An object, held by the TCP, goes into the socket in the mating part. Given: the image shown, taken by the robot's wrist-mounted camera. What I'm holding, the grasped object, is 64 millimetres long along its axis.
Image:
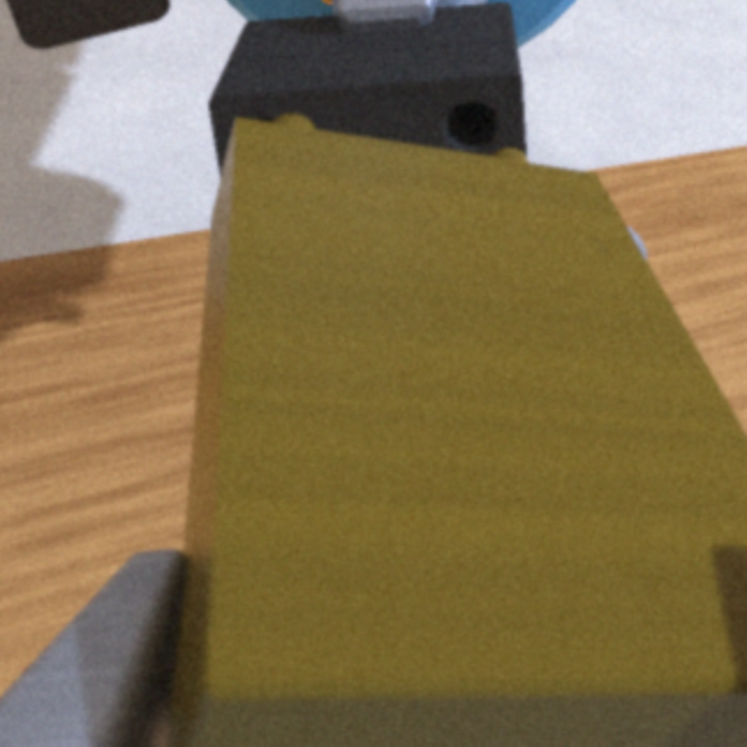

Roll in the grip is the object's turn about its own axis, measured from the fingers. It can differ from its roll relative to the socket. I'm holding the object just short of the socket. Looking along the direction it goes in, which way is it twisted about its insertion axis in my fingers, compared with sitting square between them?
Clockwise
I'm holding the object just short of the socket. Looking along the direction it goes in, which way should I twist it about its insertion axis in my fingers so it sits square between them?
Counterclockwise
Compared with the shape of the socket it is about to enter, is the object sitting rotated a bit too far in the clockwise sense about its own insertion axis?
Yes
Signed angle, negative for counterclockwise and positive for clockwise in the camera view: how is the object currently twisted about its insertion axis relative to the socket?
20°
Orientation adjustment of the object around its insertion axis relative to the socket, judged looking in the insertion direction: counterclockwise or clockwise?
counterclockwise
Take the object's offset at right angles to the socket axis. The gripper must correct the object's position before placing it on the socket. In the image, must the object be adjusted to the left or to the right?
To the left
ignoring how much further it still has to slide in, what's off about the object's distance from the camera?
it's too close
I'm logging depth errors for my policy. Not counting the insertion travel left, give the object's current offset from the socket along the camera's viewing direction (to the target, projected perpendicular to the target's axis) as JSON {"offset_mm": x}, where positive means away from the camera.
{"offset_mm": -4.8}
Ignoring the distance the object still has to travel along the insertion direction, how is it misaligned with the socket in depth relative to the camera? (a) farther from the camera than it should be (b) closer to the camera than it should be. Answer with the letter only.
b
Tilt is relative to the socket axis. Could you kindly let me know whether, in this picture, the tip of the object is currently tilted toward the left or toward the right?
The tip is tilted toward the left.
